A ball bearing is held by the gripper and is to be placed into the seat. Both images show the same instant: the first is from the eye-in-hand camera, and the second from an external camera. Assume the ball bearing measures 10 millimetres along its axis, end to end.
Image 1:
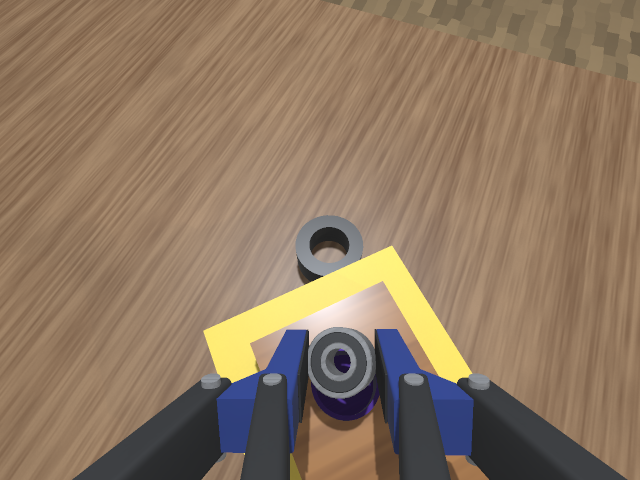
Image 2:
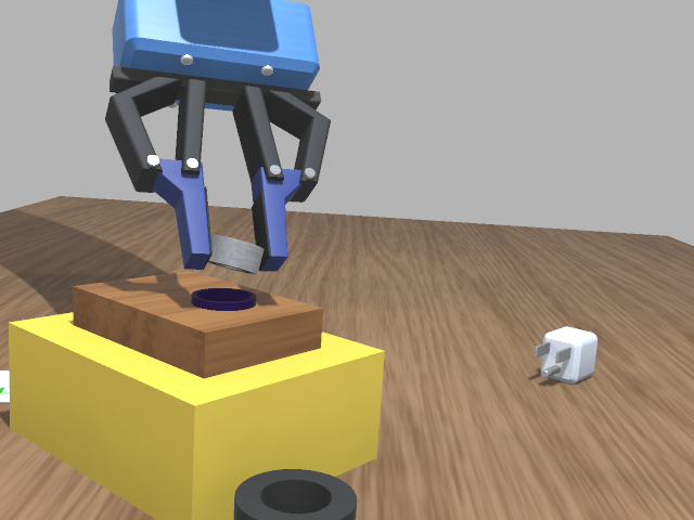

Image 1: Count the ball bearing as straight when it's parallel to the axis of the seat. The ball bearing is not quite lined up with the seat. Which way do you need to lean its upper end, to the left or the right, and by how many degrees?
To the right, 16°

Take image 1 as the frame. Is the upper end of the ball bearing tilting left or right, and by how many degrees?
Left, 16 degrees

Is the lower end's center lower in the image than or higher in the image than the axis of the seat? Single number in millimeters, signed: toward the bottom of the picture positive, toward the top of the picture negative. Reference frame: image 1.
-5.7

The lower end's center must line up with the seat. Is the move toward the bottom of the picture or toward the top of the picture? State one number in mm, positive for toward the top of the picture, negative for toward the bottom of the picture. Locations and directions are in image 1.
-5.7

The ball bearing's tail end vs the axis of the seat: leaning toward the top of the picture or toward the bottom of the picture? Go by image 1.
down

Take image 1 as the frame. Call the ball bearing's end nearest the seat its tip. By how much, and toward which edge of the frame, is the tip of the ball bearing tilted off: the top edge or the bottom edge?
10° toward the top edge
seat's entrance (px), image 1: [345, 381]
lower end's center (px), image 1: [345, 360]
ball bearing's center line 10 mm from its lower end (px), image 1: [338, 361]
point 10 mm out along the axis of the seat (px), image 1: [347, 378]
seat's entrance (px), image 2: [224, 295]
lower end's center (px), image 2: [230, 267]
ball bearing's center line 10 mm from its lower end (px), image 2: [237, 242]
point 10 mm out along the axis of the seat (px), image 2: [224, 270]
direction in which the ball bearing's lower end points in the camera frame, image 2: [-0.25, 0.96, -0.11]
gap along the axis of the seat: 12.4 mm
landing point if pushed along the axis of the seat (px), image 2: [229, 298]
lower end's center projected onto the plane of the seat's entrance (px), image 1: [343, 365]

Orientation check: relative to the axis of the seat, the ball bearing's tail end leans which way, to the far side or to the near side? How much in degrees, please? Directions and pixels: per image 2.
far side, 15 degrees

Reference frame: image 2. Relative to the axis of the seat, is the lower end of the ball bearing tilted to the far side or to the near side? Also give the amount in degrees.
near side, 15 degrees
